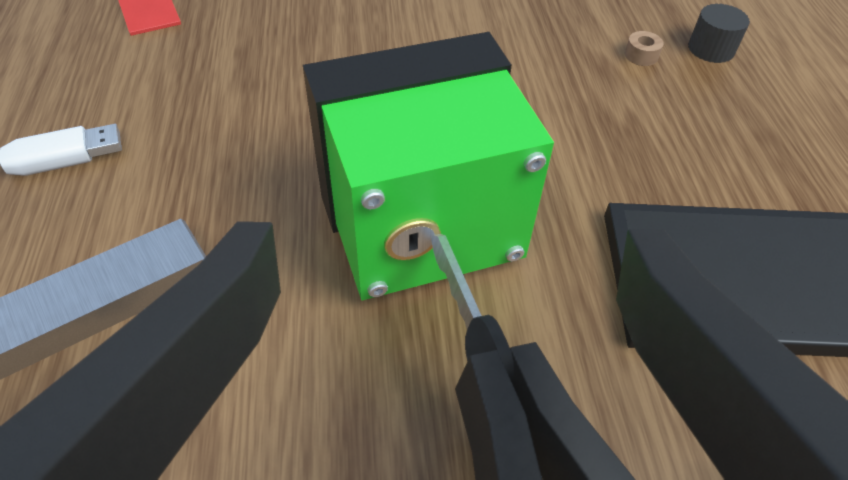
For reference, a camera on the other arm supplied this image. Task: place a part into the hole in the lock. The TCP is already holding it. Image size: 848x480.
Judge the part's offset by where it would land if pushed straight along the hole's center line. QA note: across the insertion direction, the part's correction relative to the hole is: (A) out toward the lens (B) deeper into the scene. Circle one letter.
A
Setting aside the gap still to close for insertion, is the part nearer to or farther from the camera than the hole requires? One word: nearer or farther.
farther
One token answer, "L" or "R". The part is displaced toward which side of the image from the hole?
R
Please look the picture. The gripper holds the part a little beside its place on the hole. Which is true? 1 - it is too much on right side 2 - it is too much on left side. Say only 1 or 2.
1
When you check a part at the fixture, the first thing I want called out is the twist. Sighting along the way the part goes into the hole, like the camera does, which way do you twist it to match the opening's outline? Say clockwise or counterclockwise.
counterclockwise
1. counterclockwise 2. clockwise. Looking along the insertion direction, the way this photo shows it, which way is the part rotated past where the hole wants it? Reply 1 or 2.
2
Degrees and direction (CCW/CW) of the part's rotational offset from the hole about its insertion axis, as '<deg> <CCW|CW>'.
9 CW
